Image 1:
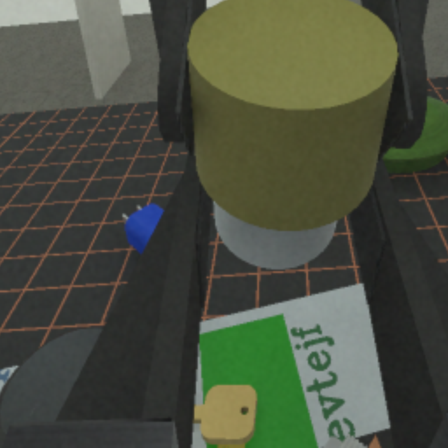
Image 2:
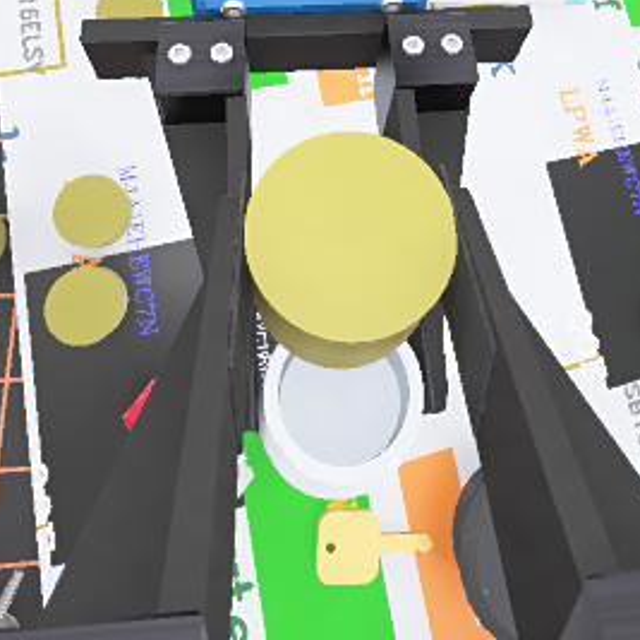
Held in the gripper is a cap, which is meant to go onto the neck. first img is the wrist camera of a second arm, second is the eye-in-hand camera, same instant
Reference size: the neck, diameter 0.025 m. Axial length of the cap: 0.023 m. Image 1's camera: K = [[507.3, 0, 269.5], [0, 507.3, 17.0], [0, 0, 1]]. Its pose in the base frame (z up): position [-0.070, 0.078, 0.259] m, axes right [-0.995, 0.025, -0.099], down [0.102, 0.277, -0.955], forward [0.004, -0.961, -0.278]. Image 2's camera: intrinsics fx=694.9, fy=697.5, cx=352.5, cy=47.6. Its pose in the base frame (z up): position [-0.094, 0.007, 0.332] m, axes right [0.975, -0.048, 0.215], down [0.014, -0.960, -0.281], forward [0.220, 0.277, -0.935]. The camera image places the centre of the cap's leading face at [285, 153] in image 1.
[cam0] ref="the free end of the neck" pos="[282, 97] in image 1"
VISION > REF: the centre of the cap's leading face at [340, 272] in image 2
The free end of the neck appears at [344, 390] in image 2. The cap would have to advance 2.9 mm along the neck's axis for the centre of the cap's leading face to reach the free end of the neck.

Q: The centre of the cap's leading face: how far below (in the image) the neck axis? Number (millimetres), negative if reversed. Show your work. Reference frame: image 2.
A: Leading end at [340, 272], neck at [344, 390]
Gap along the axis ≈ 2.9 mm
Pushed straight on, it lands at [339, 277]
Its miss has a component of 112.4 px toward the top of the picture
Scale that way ≈ 6.57 px/mm
Offset = 112.4 / 6.57 = 17.1 mm
So: -17.1
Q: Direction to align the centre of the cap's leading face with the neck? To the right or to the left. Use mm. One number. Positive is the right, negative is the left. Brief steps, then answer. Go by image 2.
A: Leading end at [340, 272], neck at [344, 390]
Gap along the axis ≈ 2.9 mm
Pushed straight on, it lands at [339, 277]
Its miss has a component of 5.4 px to the left
Scale that way ≈ 6.16 px/mm
Offset = 5.4 / 6.16 = 0.9 mm
So: +0.9
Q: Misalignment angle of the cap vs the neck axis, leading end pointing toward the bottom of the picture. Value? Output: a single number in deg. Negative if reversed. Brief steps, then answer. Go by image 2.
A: Leading end at [340, 272]
20 mm back along its center line: [350, 234]
If it were straight, that would be at [348, 233]
The difference has a component of 1.1 px toward the bottom of the picture
At about 7.01 px/mm, that's 1.1 / 7.01 = 0.2 mm
Its back end leans asin(0.2 / 20) = 1° that way, so its leading end points toward the top of the picture
So: -1
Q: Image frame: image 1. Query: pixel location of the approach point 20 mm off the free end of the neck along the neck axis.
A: [288, 11]
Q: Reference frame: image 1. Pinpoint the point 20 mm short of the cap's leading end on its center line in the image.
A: [291, 56]
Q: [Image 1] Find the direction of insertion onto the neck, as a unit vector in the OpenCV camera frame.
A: [-0.03, 0.84, 0.54]
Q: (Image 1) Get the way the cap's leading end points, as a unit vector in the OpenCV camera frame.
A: [-0.03, 0.85, 0.53]
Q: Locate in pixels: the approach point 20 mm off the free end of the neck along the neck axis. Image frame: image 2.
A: [353, 369]
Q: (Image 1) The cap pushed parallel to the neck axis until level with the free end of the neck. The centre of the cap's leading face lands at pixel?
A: [284, 165]
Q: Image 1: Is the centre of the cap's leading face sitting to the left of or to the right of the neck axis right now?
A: right
